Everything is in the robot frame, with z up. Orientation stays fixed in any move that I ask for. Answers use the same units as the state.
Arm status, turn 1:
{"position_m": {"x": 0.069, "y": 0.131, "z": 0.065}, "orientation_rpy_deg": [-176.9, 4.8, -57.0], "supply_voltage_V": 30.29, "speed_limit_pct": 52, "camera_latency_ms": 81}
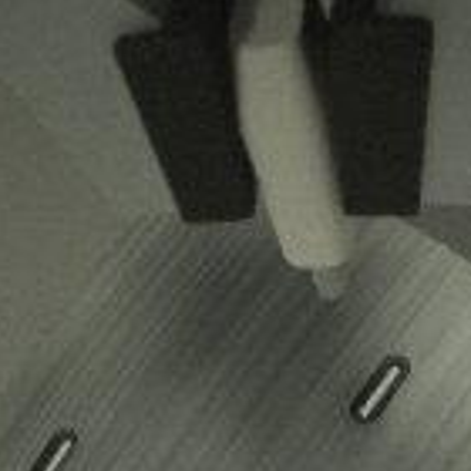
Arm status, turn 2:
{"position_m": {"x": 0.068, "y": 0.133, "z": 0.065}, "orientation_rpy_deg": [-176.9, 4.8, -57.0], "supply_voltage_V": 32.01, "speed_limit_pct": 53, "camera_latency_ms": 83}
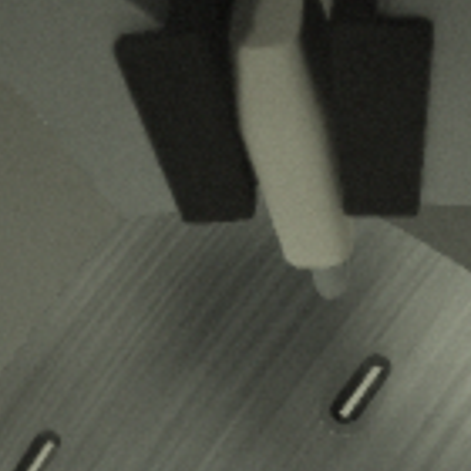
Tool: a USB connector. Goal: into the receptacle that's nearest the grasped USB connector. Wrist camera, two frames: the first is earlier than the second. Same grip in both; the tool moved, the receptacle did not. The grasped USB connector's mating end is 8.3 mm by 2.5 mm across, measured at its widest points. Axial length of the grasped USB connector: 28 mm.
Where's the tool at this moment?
{"x": 0.068, "y": 0.133, "z": 0.065}
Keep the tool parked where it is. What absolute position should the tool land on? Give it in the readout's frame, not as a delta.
{"x": 0.068, "y": 0.133, "z": 0.065}
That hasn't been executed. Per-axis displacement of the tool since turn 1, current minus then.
{"x": -0.001, "y": 0.002, "z": 0.000}
